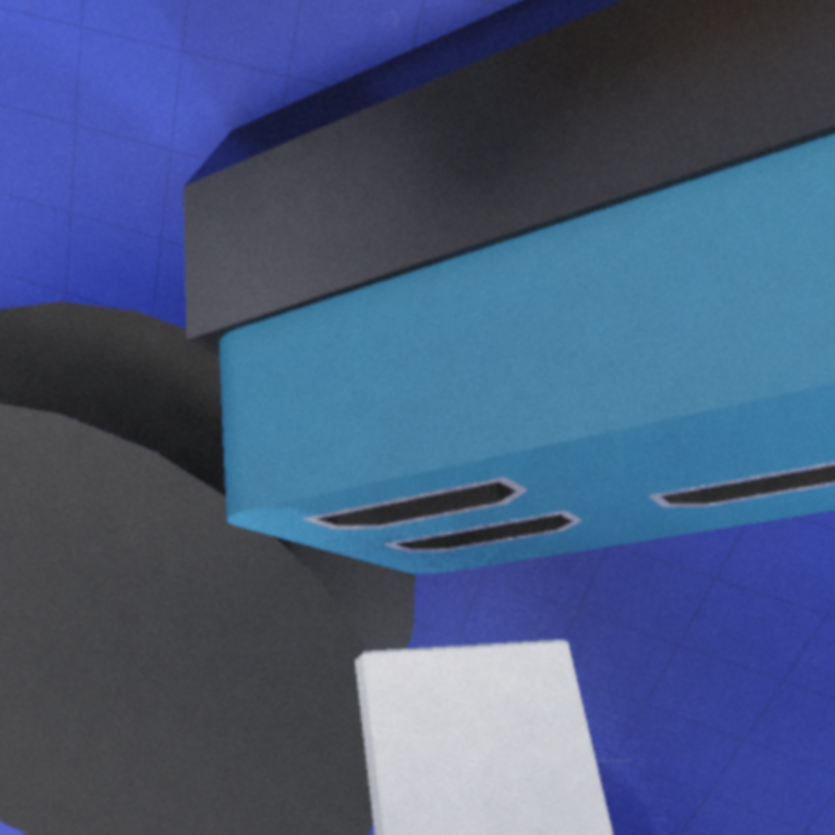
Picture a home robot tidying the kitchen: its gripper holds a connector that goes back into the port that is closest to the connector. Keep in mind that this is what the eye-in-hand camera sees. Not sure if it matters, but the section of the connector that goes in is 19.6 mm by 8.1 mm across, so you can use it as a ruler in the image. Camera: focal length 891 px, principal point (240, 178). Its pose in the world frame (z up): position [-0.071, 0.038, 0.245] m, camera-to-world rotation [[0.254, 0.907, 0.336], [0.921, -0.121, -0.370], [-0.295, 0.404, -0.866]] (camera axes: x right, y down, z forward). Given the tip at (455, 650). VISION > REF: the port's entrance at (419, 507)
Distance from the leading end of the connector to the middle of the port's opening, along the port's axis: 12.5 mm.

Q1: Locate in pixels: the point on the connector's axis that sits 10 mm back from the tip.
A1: (476, 773)
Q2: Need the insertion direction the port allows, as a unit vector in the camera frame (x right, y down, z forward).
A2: [-0.05, -0.83, 0.55]
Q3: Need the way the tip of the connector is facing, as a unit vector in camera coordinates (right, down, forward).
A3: [-0.06, -0.83, 0.56]
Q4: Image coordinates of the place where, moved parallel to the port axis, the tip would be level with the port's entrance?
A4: (433, 517)
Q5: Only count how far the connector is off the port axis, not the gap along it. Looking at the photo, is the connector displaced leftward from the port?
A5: No
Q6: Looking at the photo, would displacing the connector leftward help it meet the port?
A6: Yes
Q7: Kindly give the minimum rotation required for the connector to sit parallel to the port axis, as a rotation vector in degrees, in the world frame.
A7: [0, 1, 0]
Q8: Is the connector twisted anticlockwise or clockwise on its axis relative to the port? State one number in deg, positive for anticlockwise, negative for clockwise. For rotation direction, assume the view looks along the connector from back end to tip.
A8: -36
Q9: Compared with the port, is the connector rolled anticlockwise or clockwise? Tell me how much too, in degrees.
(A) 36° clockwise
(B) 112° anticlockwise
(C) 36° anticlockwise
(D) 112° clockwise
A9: A
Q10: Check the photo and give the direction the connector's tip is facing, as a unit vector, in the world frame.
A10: [-0.57, -0.16, -0.80]
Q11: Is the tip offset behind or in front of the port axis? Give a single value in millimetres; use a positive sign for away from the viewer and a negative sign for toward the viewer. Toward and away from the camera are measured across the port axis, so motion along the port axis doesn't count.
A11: 5.3
